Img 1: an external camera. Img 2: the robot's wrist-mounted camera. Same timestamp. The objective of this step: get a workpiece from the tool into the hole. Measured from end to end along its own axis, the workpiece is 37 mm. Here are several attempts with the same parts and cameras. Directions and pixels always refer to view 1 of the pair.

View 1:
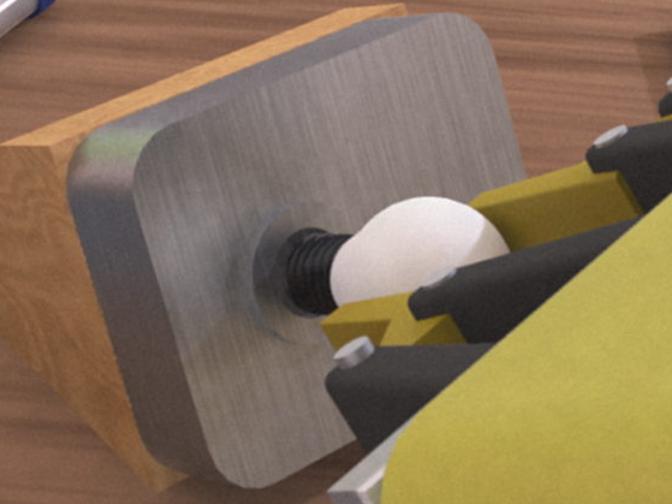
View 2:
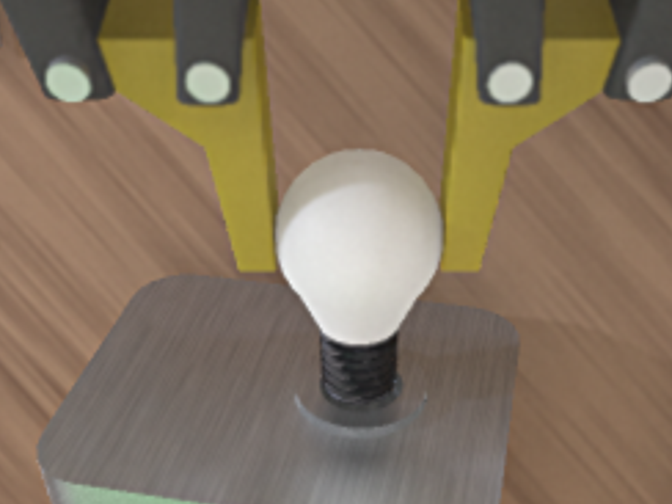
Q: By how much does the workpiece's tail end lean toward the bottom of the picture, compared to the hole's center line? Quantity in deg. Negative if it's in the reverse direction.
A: 0
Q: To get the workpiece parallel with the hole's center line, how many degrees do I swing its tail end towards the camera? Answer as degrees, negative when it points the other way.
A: 0

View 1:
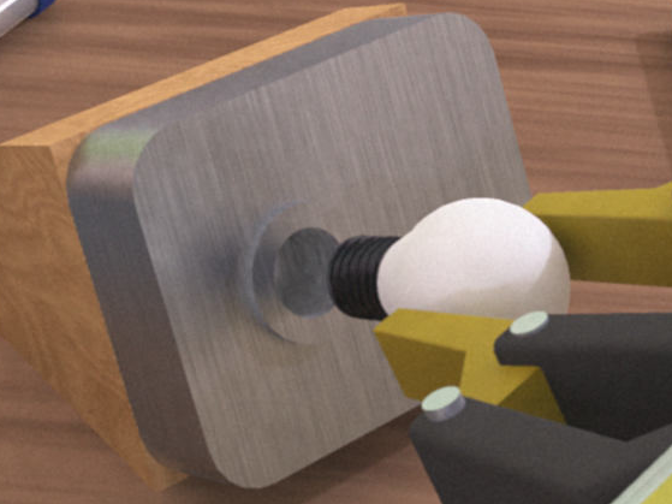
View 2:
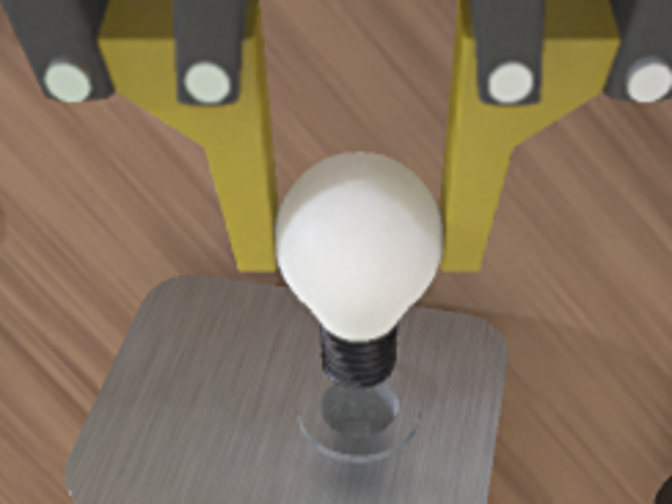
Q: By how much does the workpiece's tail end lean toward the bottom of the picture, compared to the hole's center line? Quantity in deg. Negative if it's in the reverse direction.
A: 0
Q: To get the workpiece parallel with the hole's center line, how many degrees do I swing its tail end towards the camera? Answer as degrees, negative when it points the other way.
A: 0

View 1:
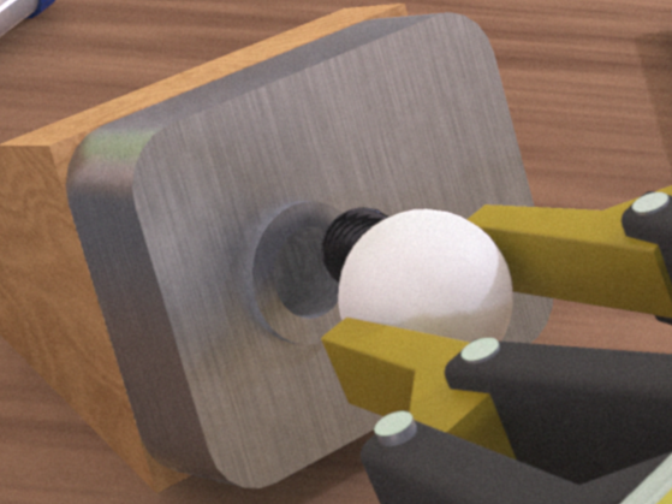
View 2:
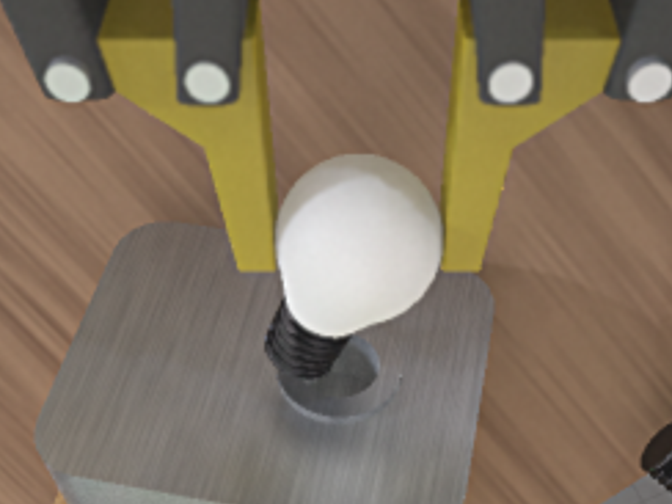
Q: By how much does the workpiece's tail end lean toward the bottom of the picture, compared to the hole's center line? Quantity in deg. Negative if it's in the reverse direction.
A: 14
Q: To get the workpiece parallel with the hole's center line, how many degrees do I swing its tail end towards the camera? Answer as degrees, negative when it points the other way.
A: -16

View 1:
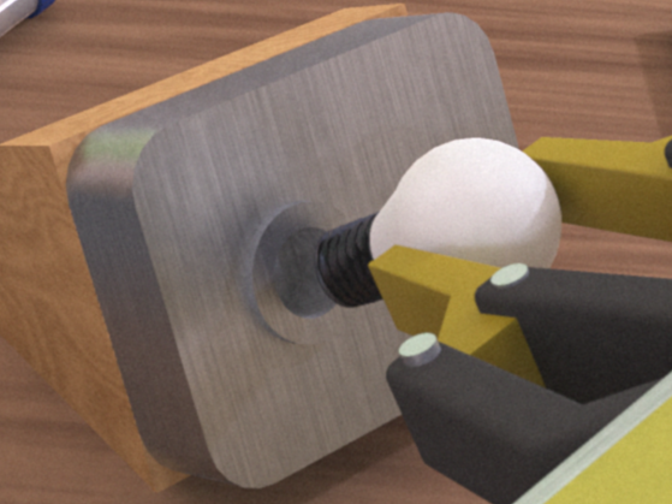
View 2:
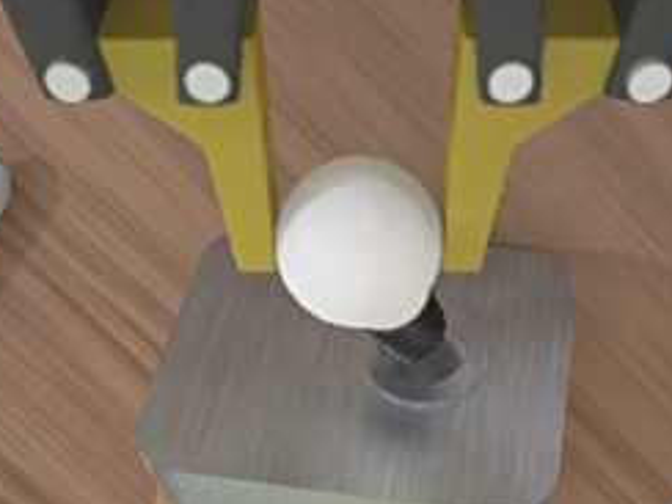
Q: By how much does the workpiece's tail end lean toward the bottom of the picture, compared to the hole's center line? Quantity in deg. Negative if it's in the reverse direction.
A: -16
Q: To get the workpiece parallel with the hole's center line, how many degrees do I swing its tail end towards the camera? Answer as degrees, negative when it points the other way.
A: 6
